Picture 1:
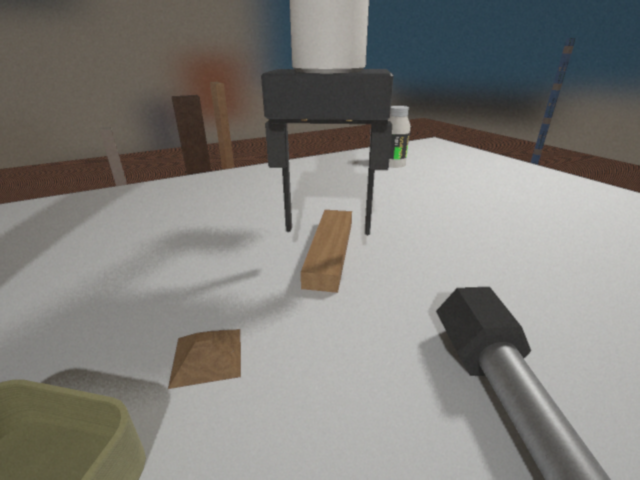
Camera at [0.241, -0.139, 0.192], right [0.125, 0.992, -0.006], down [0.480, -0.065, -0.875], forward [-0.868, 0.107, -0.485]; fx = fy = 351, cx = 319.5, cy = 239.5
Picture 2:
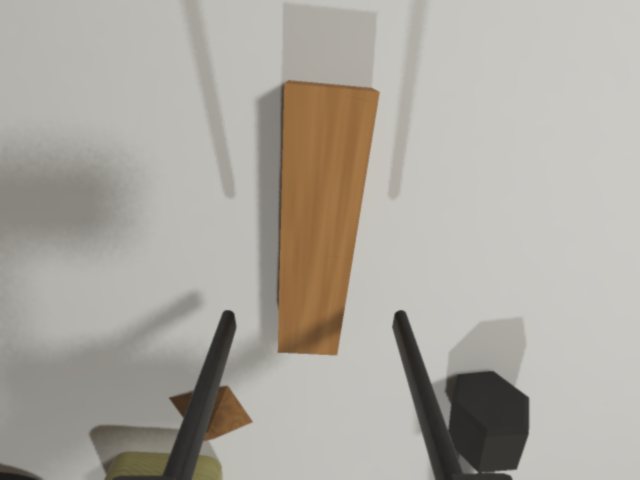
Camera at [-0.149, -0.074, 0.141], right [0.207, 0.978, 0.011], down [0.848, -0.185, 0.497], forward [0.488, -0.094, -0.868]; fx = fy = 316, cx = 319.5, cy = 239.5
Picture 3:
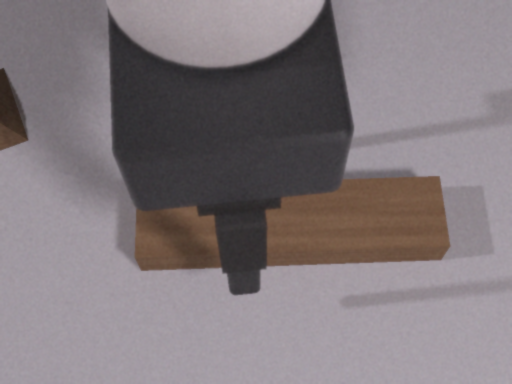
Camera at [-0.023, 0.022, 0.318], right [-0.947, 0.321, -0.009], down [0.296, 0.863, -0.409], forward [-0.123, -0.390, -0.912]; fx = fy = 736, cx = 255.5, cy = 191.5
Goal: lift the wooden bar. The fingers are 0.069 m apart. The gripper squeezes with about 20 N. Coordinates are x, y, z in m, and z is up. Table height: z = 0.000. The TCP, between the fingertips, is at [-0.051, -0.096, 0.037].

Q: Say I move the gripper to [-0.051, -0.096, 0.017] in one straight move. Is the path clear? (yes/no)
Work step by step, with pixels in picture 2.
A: Path of the gripper's tip: [314, 318] to [314, 289]
Height above the table: 0.037 m to 0.017 m
Nothing is in the way.
Answer: yes

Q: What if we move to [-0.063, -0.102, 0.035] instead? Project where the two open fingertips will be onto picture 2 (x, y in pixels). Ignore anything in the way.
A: [216, 299] and [376, 299]

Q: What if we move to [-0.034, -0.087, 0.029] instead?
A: [269, 329] and [410, 329]

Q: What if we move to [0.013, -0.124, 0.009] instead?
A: [238, 369] and [348, 369]

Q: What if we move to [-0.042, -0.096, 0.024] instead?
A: [248, 314] and [388, 314]
